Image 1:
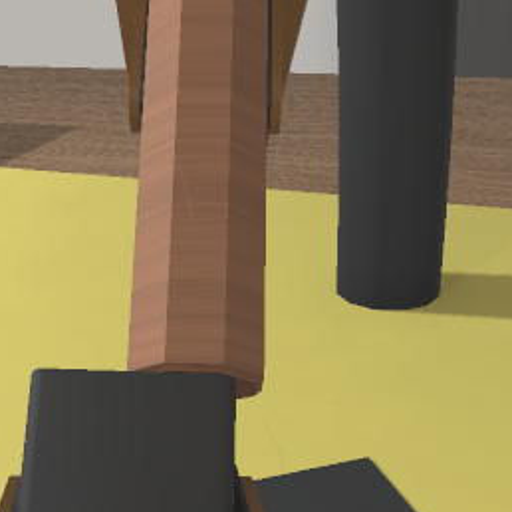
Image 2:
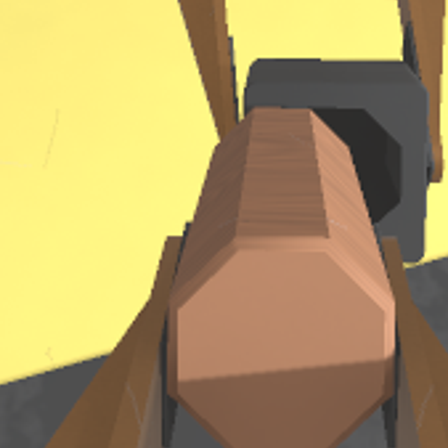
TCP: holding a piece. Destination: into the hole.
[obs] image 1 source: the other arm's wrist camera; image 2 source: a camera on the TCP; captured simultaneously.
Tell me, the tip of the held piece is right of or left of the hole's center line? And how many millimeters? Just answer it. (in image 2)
Left, 9.7 mm
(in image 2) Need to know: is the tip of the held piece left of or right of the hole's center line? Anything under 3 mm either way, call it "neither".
Left
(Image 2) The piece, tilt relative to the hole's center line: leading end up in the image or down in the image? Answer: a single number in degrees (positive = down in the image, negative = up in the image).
0
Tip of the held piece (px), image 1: [195, 387]
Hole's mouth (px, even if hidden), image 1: [140, 396]
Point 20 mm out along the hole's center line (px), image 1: [146, 291]
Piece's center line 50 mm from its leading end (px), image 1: [204, 138]
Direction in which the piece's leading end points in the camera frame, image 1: [-0.05, 0.95, -0.32]
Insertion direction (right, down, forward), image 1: [-0.06, 0.94, -0.33]
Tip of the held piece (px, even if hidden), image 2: [281, 172]
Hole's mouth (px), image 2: [335, 173]
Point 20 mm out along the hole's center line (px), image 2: [340, 199]
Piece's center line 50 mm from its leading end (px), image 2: [281, 247]
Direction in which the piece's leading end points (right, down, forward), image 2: [-0.02, -0.10, 0.99]
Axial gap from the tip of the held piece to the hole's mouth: 1.8 mm
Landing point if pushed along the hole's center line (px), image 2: [281, 170]
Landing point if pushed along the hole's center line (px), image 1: [194, 397]
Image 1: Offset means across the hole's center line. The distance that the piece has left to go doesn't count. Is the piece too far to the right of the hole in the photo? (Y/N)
Y
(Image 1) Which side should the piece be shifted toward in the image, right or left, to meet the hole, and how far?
Left, 9.7 mm
